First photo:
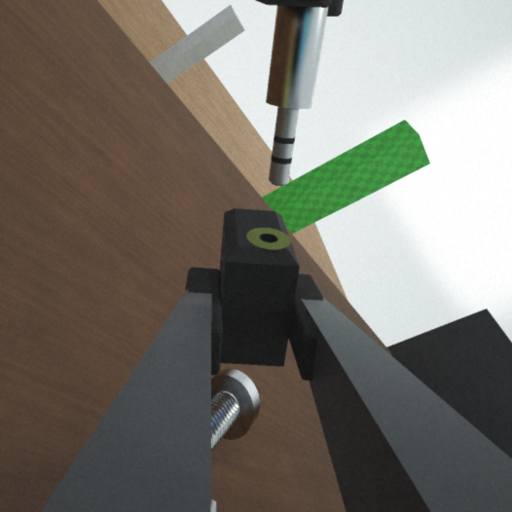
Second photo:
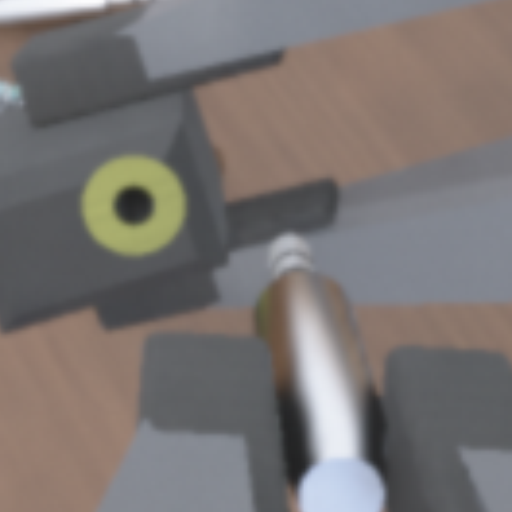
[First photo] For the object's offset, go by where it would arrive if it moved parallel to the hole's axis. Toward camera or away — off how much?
14 mm toward the camera.
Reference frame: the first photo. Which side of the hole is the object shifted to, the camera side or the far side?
The camera side, 14 mm.
